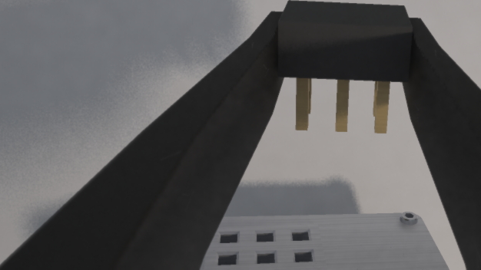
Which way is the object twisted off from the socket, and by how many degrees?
Clockwise, 9.4°

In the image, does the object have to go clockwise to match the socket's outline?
No.

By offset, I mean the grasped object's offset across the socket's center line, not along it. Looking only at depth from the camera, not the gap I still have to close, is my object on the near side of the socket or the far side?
It's on the far side.

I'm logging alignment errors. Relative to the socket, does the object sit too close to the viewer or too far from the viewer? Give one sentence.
It sits too far from the viewer.

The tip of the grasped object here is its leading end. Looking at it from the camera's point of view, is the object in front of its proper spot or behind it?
behind

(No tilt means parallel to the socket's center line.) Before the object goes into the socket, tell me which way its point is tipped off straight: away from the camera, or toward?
Away

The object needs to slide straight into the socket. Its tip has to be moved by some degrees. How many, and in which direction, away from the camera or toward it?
4.6 degrees, toward the camera.

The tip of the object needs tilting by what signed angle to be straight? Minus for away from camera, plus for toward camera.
+4.6°

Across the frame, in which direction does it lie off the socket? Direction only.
right

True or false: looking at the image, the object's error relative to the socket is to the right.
True

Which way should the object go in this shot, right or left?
It should go left.

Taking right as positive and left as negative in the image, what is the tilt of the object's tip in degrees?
2.2°
